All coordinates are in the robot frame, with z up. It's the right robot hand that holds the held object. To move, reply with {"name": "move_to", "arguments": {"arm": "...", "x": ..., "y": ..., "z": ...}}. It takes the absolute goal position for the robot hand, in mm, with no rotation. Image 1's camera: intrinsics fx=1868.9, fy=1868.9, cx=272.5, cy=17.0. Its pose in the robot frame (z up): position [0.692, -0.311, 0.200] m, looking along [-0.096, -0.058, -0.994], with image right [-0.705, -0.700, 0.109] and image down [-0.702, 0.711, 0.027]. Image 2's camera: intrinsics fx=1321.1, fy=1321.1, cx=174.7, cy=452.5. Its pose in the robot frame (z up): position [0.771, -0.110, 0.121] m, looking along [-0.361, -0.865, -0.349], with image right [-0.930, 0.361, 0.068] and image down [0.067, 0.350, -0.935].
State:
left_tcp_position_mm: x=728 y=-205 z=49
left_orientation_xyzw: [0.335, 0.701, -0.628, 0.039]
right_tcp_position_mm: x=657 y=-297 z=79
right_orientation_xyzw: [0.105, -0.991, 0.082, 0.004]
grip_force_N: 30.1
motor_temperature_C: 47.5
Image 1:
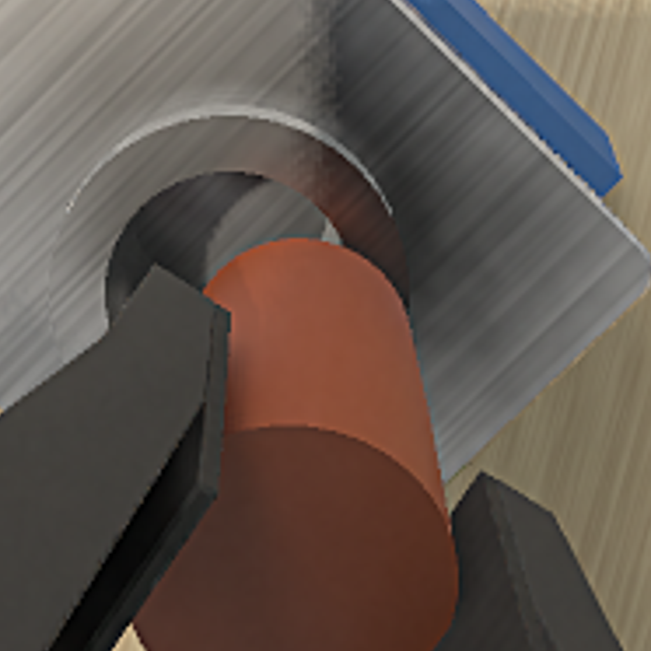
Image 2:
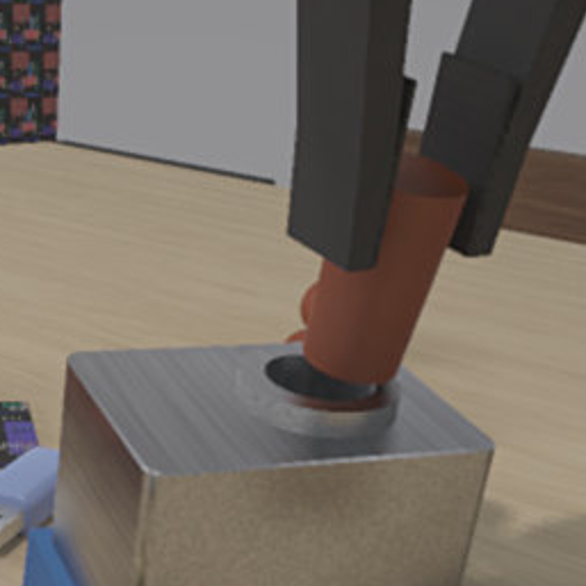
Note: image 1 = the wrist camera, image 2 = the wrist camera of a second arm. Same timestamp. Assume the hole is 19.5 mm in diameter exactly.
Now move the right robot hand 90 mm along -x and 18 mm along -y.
{"name": "move_to", "arguments": {"arm": "right", "x": 567, "y": -315, "z": 79}}
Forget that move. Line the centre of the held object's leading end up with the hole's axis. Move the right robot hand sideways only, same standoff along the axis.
{"name": "move_to", "arguments": {"arm": "right", "x": 663, "y": -295, "z": 79}}
